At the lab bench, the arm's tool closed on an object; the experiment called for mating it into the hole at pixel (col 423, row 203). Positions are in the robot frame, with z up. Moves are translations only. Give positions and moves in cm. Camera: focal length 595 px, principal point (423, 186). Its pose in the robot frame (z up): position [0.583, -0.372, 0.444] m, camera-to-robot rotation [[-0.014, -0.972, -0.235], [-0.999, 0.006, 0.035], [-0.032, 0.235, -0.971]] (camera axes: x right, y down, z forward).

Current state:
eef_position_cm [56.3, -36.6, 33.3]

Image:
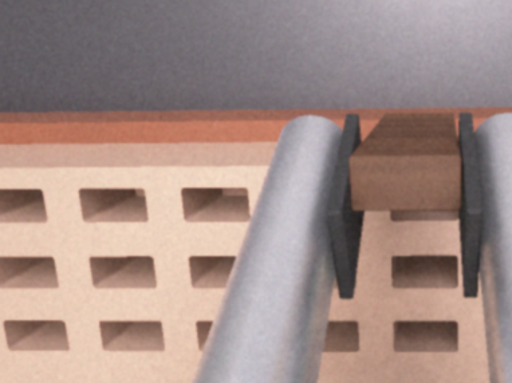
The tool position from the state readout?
[56.3, -36.6, 33.3]
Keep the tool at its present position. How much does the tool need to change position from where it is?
[0.0, 0.0, 0.0]
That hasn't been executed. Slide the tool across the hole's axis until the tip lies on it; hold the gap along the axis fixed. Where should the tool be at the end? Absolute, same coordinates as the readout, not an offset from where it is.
[54.3, -36.7, 33.3]
